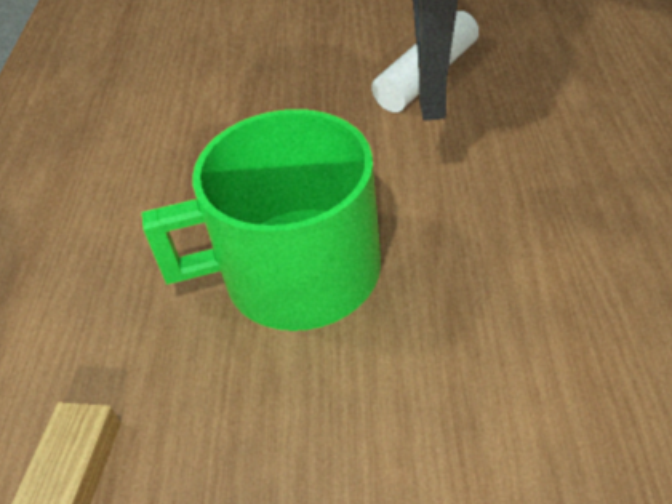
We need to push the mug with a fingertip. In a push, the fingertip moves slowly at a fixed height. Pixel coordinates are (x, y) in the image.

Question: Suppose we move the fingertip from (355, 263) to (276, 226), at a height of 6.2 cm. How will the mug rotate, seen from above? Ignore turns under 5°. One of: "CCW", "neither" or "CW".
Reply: CW
